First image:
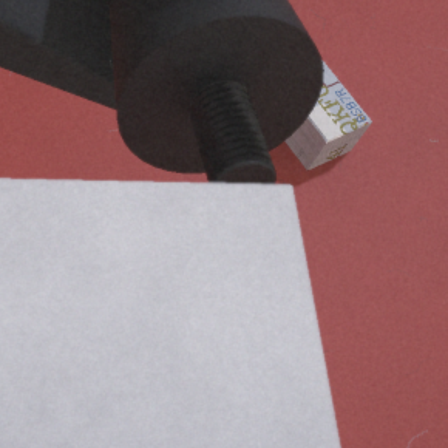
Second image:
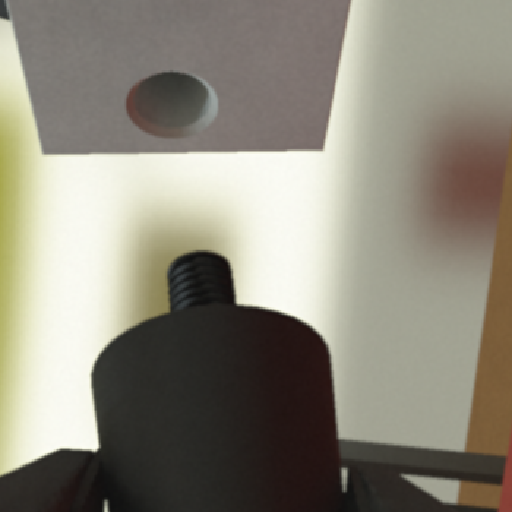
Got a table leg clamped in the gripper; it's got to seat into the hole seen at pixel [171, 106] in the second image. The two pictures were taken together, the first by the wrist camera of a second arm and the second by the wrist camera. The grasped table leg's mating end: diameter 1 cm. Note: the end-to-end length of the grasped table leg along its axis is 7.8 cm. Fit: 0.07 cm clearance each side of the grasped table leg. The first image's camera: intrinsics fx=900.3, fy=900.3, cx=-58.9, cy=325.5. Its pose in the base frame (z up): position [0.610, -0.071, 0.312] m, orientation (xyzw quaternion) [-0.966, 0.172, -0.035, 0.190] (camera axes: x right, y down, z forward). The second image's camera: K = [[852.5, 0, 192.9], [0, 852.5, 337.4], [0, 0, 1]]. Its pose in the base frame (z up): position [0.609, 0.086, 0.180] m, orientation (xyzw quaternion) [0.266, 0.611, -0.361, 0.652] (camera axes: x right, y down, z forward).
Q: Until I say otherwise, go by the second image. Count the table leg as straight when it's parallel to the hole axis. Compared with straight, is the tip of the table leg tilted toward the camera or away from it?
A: The tip is tilted 5° away from the camera.

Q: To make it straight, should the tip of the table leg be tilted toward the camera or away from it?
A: The tip should be tilted 5° toward the camera.

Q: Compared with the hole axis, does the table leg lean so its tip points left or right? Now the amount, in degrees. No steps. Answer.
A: Left, 4°

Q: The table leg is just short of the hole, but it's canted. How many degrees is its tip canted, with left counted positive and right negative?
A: +4°

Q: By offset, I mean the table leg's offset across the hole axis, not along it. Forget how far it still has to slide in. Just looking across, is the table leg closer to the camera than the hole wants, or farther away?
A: farther away

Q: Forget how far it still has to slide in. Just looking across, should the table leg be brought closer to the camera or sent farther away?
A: closer

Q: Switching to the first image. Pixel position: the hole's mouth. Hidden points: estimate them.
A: (168, 280)

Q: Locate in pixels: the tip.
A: (244, 186)

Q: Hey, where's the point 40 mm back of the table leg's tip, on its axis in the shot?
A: (193, 21)

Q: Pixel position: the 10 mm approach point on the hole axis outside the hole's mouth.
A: (163, 221)

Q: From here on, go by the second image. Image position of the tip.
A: (199, 270)

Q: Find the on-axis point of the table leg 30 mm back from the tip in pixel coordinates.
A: (219, 449)

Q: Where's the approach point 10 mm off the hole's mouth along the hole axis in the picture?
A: (172, 158)

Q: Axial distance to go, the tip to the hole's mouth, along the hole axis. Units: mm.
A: 20.0 mm

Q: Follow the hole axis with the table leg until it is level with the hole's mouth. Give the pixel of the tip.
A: (197, 166)

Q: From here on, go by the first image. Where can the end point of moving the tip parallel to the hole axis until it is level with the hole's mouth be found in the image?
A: (260, 297)
